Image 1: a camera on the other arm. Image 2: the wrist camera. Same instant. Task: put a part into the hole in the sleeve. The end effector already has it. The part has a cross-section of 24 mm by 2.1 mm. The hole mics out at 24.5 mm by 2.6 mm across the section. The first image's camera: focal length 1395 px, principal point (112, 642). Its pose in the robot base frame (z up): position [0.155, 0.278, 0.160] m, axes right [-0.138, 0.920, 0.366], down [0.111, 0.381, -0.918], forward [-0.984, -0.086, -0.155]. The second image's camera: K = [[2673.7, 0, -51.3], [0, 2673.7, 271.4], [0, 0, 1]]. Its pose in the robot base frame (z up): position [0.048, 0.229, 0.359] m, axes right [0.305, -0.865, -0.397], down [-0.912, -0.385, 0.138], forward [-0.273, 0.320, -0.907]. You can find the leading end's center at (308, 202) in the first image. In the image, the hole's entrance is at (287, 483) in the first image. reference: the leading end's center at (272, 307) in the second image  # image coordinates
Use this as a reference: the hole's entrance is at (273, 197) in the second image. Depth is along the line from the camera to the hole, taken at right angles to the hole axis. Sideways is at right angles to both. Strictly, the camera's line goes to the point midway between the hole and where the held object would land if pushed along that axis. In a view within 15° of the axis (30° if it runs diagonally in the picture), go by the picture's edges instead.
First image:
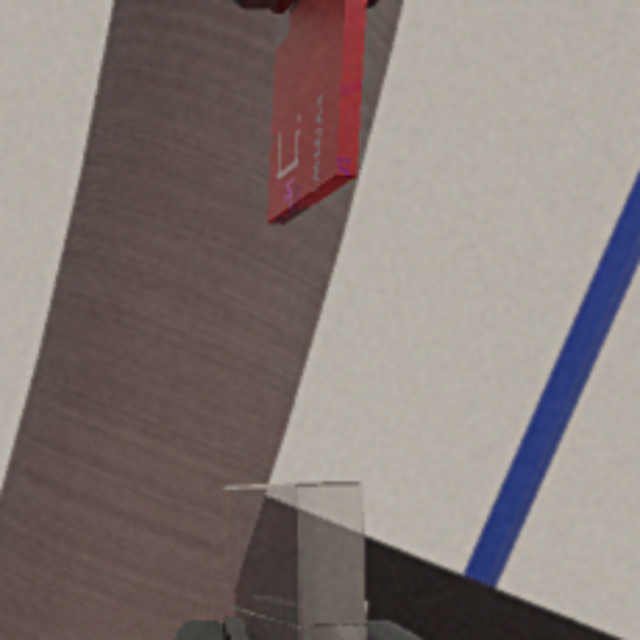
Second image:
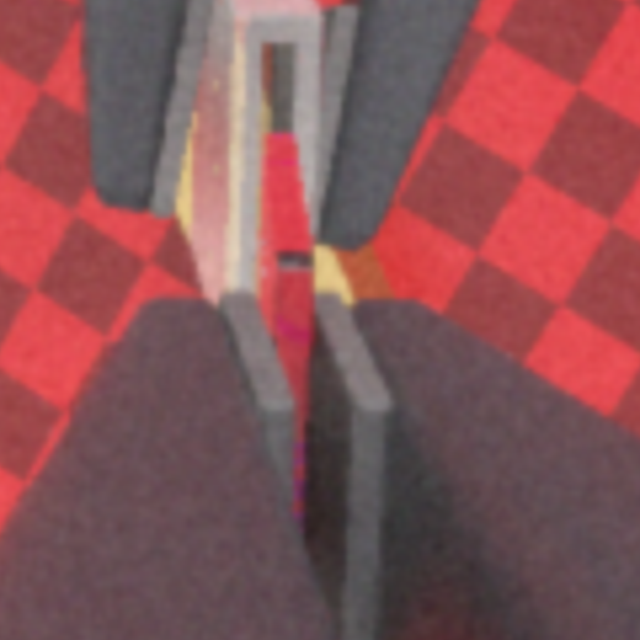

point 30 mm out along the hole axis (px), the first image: (280, 193)
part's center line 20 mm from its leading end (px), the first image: (318, 3)
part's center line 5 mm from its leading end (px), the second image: (274, 329)
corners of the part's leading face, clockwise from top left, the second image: (263, 133), (295, 133), (281, 475), (251, 474)
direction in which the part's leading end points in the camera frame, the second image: [0.09, -0.28, 0.96]
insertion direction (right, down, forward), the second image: [0.02, -0.28, 0.96]
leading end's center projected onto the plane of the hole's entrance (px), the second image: (235, 197)
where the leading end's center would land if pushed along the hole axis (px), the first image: (314, 482)
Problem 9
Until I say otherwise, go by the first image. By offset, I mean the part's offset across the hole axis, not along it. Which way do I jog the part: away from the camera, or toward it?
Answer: toward
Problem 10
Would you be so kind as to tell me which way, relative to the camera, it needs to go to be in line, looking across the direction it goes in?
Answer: Toward the camera
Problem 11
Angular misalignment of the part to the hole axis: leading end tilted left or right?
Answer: left
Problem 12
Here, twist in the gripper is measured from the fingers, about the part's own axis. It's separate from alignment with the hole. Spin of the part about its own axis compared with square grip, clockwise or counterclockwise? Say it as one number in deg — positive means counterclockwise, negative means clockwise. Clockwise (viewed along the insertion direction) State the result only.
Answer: 0
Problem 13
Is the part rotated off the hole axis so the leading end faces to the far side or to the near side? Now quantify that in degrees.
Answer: near side, 1°
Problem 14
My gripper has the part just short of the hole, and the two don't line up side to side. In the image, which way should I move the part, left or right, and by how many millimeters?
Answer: Left, 2.8 mm
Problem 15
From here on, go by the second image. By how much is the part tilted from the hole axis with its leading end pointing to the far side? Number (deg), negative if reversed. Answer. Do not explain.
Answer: 2
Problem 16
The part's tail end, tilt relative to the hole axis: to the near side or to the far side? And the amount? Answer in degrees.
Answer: near side, 2°
